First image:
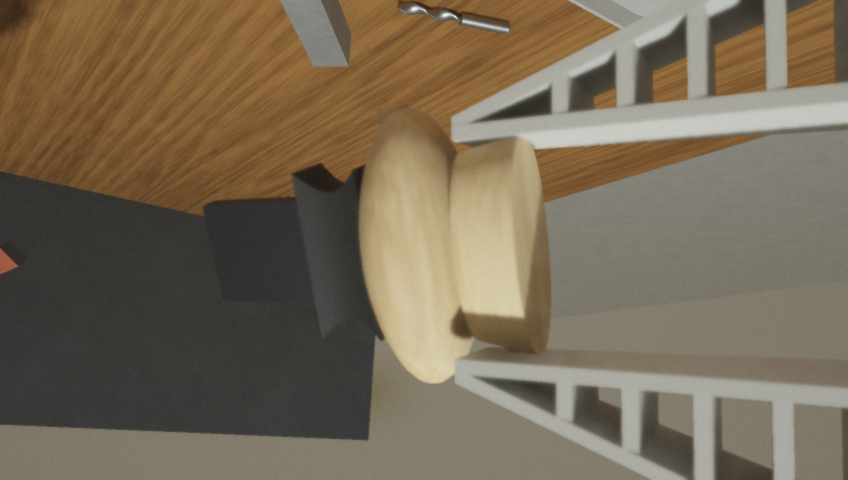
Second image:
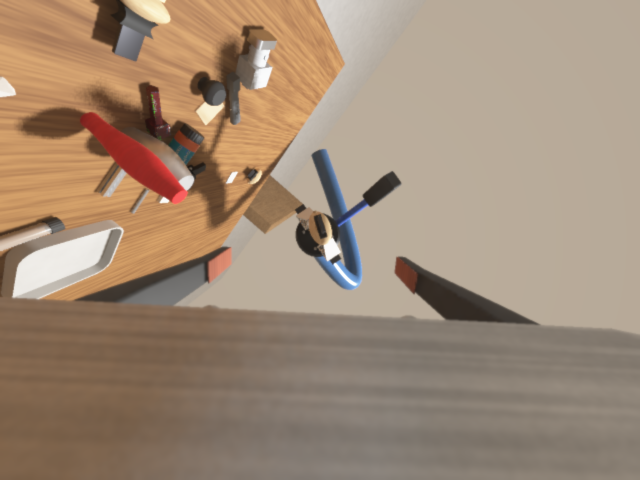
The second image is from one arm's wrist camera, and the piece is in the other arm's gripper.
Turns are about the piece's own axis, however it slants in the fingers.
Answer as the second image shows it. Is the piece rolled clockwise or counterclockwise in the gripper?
Clockwise

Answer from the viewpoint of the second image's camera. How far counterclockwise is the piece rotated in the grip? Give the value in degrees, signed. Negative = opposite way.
-17

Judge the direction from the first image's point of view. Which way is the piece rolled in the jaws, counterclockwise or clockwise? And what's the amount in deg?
Counterclockwise, 17°

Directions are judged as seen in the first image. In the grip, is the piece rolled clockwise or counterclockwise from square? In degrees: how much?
Counterclockwise, 17°
